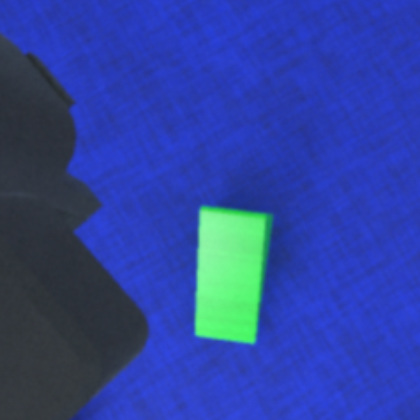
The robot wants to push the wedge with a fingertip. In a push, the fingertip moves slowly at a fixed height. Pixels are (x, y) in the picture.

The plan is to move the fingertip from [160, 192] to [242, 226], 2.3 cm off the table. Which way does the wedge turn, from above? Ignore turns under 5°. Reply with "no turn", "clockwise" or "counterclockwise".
clockwise
